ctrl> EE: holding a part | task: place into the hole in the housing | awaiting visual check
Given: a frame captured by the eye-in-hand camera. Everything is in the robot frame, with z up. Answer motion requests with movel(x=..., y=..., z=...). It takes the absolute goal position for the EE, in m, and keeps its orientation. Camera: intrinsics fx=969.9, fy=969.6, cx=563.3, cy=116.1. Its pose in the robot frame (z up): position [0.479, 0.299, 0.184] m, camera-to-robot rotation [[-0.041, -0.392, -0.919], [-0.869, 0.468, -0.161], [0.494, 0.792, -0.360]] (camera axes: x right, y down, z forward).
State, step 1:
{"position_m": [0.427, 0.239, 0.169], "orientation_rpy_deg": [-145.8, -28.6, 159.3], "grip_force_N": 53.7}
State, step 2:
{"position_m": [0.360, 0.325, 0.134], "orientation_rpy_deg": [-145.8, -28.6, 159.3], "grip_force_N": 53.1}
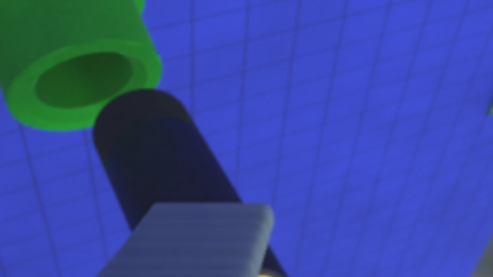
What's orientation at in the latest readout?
[-145.8, -28.6, 159.3]
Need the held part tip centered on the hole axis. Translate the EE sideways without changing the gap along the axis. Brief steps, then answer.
Now at [0.360, 0.325, 0.134]
Move by [0.000, 0.005, 0.000]
x: 0.360 + 0.000 = 0.360
y: 0.325 + 0.005 = 0.330
z: 0.134 + 0.000 = 0.134
So: movel(x=0.360, y=0.330, z=0.134)
